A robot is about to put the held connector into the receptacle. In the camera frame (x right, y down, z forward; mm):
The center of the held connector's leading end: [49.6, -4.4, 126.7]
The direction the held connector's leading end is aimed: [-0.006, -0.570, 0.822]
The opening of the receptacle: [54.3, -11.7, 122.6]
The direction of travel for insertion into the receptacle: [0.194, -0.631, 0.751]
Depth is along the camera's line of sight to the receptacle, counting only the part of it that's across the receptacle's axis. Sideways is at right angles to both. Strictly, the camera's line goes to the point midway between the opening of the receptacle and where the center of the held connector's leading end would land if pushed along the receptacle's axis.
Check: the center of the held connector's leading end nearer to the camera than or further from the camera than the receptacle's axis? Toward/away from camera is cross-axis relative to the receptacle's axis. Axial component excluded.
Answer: further

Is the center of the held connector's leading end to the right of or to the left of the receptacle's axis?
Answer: left

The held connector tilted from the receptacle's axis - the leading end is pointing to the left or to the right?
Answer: left
